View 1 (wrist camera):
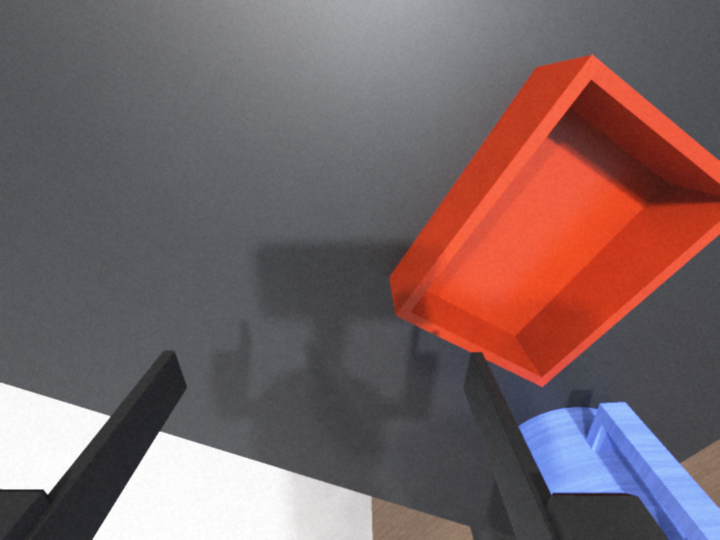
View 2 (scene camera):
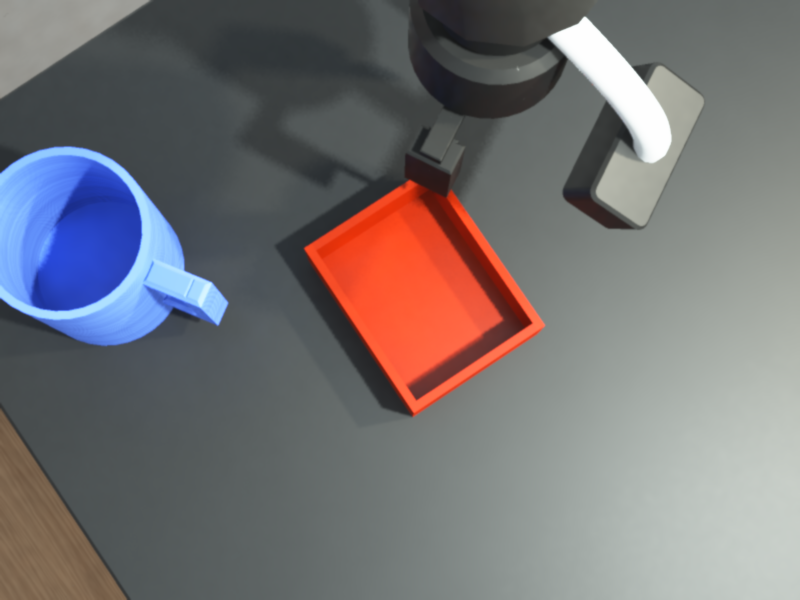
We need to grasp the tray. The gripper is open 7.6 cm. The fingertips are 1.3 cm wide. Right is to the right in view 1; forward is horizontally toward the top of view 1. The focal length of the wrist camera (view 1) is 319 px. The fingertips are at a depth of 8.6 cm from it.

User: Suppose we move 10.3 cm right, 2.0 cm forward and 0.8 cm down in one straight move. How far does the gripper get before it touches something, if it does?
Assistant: All the way

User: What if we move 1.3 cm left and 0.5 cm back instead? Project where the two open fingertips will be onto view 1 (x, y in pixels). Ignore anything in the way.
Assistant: (138, 380) and (414, 381)
